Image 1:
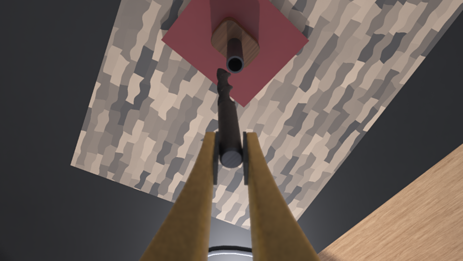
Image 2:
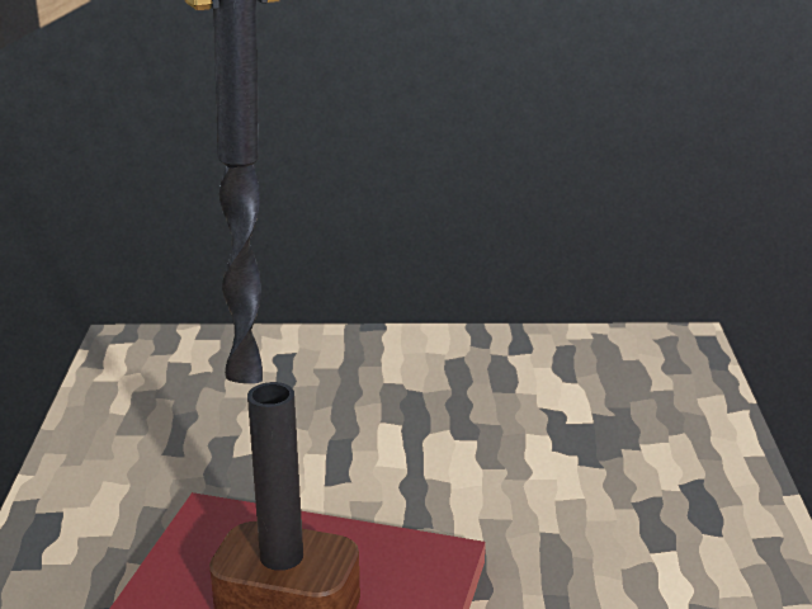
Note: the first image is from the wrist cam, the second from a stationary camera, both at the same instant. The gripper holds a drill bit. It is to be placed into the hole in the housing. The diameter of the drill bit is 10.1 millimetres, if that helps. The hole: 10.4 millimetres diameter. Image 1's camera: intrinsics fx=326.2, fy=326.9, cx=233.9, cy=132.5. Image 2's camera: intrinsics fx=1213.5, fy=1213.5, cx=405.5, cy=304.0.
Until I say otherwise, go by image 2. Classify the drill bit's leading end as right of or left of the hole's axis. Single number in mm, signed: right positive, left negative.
-7
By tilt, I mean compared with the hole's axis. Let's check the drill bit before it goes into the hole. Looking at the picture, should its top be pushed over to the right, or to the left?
Left
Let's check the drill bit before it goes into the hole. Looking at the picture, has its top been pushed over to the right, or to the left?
Right
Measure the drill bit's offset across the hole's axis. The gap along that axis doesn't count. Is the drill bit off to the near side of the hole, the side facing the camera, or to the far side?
near
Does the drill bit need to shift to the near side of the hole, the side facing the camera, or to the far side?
far
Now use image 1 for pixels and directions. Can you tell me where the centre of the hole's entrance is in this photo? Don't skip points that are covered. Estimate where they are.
[235, 64]
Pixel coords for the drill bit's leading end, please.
[223, 72]
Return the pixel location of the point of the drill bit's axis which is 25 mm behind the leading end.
[224, 84]
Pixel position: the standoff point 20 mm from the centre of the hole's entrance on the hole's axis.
[235, 73]
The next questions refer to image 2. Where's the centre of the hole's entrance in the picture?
[270, 394]
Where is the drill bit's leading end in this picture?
[244, 379]
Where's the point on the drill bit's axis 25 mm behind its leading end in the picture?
[241, 295]
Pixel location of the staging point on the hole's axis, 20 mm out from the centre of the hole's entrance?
[266, 331]
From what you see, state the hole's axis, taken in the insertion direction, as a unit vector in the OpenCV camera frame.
[0.01, 0.88, 0.47]
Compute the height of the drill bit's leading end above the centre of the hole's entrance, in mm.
9
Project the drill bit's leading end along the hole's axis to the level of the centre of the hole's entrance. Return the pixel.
[246, 406]
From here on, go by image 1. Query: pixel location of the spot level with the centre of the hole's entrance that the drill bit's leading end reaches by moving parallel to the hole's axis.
[223, 68]
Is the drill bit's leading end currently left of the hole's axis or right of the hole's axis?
left
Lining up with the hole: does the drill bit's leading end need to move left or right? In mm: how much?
8 mm right
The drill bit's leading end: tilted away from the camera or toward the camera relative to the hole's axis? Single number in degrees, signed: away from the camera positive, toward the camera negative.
0
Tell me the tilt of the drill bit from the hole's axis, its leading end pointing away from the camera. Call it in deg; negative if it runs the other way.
0
